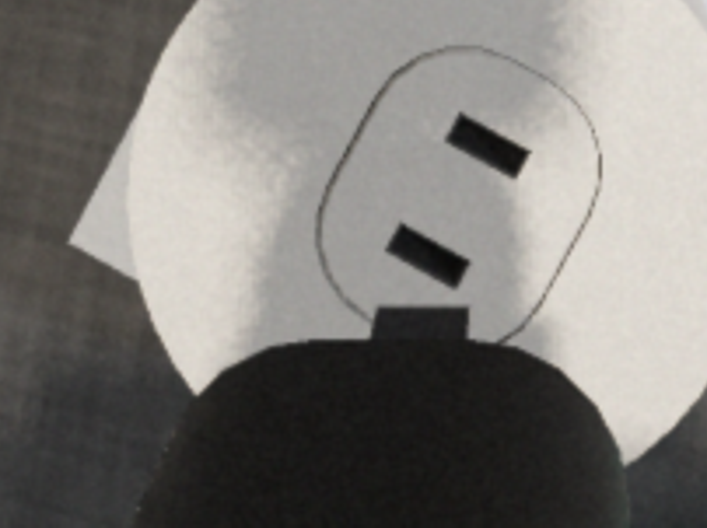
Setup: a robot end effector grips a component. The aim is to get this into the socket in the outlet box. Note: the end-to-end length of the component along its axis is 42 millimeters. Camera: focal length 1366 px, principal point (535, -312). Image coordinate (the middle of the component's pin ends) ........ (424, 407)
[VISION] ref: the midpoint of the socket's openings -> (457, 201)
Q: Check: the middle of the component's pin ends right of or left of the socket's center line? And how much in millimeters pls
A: Right, 1 mm
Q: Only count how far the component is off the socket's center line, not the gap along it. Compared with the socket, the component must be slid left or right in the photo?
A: Left
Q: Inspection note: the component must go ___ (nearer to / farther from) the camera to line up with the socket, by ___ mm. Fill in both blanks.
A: Farther from, 4 mm
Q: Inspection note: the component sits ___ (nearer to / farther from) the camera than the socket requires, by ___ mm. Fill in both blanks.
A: Nearer to, 4 mm
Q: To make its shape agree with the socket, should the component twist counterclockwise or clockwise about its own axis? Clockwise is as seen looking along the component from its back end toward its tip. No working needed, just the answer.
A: Clockwise
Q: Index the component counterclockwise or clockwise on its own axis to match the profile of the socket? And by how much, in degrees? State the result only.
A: Clockwise, 28°
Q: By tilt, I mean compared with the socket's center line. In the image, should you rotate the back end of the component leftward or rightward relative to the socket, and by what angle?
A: Leftward, 3°
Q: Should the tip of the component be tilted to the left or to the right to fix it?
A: The tip should be tilted to the right.
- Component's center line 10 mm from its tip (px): (410, 497)
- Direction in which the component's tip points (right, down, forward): [0.00, -0.02, 1.00]
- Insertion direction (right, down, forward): [0.05, -0.02, 1.00]
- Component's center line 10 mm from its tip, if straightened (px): (403, 496)
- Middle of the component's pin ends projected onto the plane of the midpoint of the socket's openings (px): (479, 170)
